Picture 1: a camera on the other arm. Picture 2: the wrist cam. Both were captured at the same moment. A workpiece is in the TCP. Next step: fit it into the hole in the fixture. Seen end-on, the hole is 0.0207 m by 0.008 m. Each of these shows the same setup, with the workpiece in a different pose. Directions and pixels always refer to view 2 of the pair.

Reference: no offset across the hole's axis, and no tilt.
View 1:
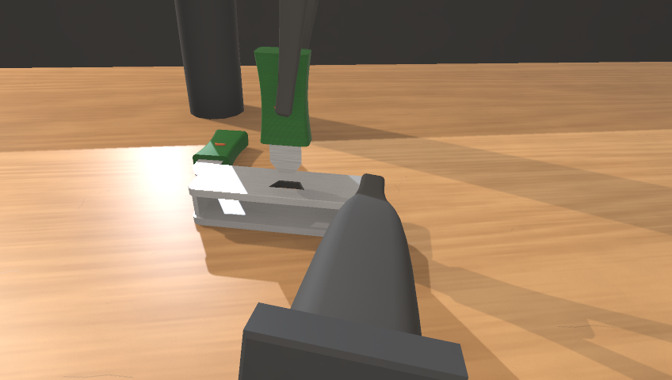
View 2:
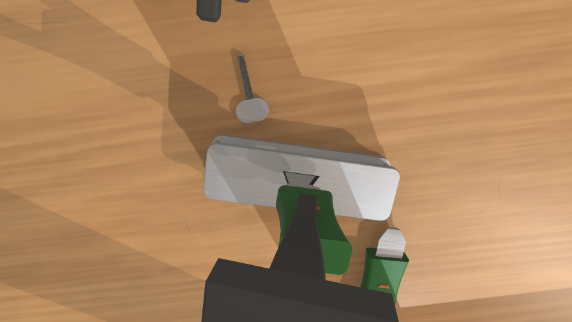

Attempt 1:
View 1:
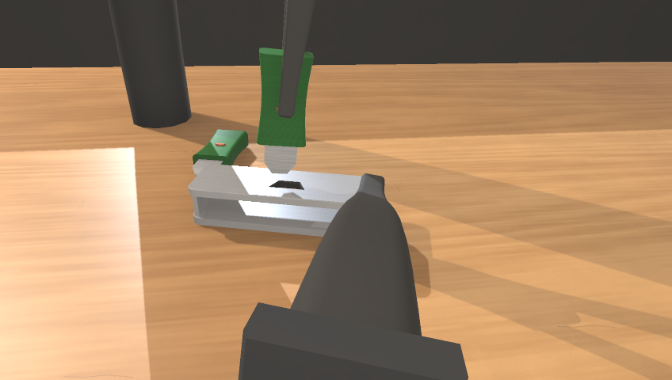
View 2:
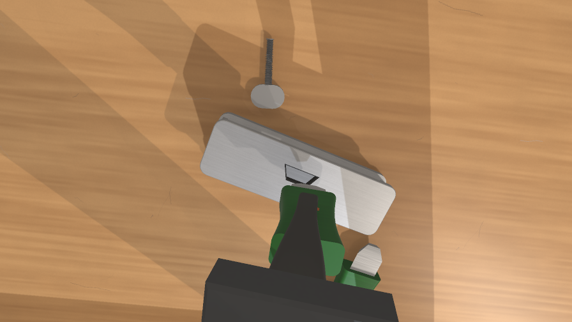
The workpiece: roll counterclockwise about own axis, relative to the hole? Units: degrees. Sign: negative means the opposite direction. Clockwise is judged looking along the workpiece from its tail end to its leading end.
14
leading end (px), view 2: (307, 187)

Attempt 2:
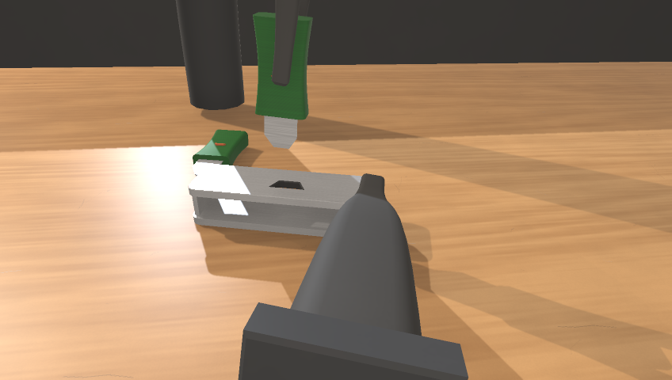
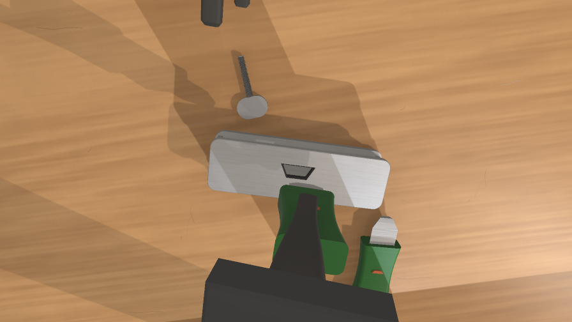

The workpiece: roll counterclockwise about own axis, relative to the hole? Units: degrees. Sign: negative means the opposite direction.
-1
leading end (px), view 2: (304, 186)

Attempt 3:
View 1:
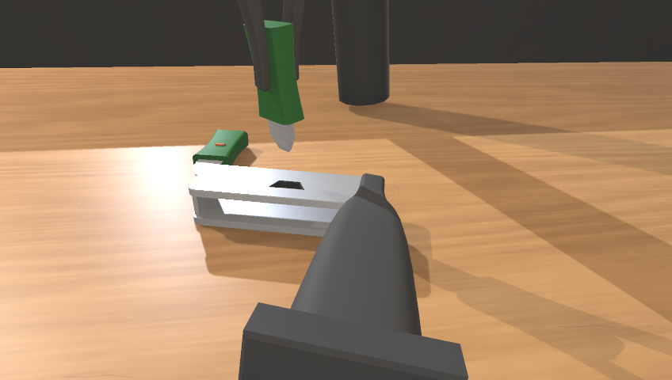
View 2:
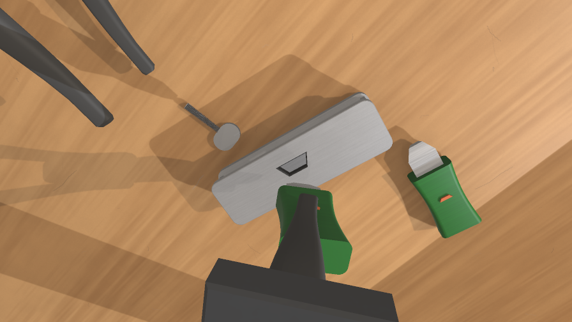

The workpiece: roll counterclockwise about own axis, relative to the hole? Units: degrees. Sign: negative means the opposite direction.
-40
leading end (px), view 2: (301, 186)

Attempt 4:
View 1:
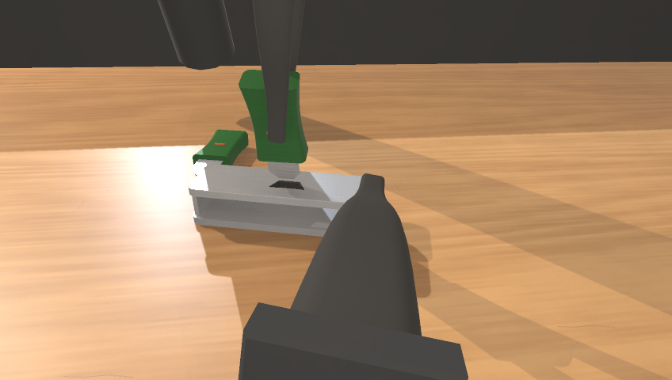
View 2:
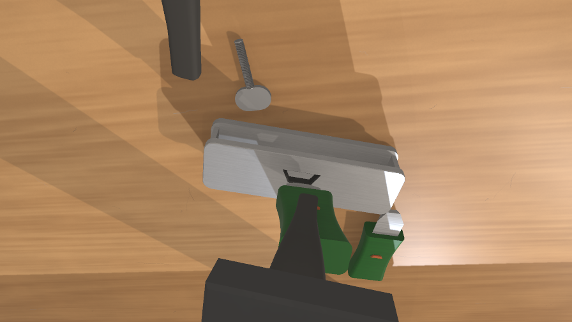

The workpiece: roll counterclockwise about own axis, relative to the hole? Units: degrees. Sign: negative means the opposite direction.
1
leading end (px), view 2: (301, 186)
